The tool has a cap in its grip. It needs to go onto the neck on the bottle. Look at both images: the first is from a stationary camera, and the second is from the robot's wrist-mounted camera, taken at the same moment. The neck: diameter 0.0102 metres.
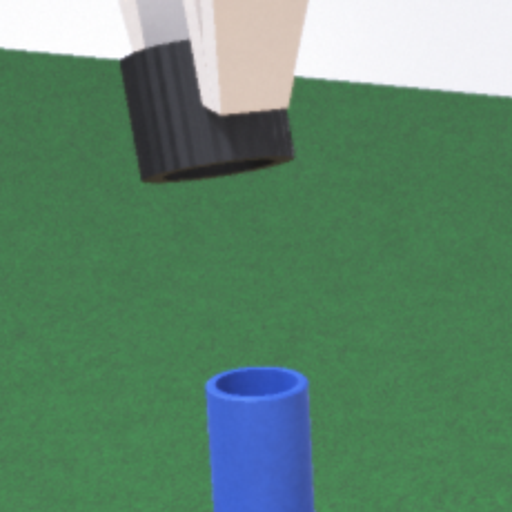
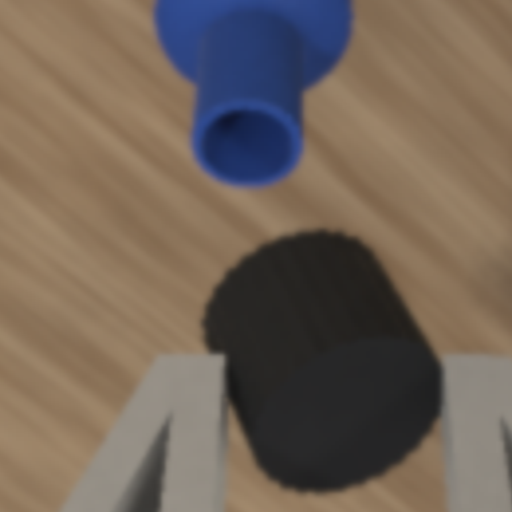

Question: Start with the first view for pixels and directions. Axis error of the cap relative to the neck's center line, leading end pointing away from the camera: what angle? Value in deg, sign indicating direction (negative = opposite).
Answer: -20
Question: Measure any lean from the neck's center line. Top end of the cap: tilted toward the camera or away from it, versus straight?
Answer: Away
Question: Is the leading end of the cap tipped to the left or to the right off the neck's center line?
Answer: right
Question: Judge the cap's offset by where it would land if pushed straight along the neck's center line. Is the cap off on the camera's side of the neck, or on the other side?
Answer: the other side
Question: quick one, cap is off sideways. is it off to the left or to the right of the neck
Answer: to the left
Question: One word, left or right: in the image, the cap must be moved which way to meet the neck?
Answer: right
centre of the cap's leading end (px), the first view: [218, 169]
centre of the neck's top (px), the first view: [257, 382]
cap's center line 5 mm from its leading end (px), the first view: [209, 119]
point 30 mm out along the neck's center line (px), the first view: [240, 87]
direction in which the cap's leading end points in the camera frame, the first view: [0.16, 0.98, 0.07]
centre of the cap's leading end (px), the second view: [293, 305]
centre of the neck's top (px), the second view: [247, 145]
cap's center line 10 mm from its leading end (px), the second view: [341, 398]
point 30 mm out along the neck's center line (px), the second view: [234, 405]
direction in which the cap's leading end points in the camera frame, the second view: [-0.31, -0.46, 0.83]
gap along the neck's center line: 21 mm
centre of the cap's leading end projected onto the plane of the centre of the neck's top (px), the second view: [295, 135]
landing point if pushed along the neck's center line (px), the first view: [231, 371]
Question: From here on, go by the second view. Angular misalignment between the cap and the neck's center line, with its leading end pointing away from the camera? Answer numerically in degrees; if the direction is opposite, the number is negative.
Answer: 1
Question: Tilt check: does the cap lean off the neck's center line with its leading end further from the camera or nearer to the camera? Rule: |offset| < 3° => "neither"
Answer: neither
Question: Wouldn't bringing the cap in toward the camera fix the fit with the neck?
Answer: No
